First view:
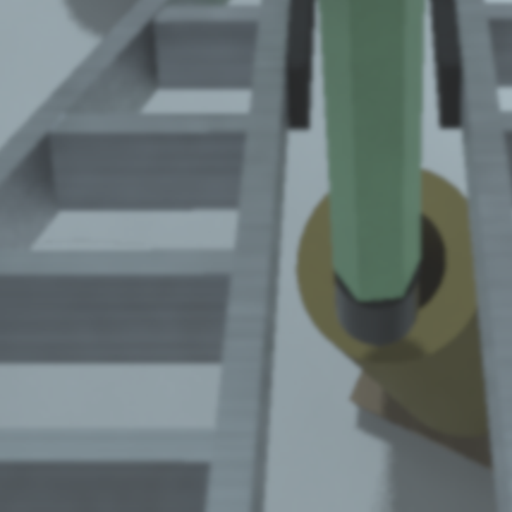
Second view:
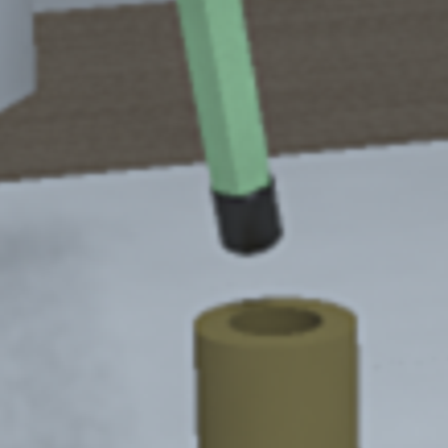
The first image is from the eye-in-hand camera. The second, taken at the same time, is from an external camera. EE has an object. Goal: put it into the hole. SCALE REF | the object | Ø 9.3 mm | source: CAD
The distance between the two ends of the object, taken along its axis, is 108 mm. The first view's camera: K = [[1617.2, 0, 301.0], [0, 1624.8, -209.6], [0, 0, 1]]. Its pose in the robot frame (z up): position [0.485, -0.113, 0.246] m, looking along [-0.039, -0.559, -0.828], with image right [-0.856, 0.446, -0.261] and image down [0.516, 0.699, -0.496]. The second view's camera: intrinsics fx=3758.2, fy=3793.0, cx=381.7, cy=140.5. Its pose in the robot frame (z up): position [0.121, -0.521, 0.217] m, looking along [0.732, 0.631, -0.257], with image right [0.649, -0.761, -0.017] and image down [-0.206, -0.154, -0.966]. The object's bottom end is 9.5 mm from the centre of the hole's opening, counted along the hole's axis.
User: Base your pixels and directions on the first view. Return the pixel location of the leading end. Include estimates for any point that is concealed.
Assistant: (377, 309)

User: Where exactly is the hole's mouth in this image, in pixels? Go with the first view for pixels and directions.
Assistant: (390, 260)

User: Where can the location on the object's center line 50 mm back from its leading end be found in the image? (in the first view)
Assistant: (372, 53)

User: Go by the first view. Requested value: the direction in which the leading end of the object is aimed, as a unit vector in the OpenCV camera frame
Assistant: [0.04, 0.69, 0.72]

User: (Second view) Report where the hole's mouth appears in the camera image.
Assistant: (275, 321)

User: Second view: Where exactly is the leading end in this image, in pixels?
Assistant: (252, 242)

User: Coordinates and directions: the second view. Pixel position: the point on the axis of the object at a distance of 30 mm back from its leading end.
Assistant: (219, 61)

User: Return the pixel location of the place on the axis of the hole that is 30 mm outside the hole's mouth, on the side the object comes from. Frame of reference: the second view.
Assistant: (270, 114)

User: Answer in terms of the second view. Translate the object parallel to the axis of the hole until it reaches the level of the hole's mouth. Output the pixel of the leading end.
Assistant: (254, 306)

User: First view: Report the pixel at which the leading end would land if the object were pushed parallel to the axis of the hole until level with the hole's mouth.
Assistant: (395, 328)

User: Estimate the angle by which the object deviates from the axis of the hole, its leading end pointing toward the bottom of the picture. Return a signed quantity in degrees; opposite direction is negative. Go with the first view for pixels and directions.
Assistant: 13

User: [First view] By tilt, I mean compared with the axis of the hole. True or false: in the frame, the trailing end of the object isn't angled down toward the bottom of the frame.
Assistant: True

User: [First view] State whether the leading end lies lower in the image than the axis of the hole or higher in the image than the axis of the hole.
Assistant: lower

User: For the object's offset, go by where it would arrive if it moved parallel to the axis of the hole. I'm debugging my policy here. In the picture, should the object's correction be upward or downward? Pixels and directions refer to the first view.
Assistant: Upward

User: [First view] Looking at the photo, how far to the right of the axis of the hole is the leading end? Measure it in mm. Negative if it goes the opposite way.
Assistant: 0.3
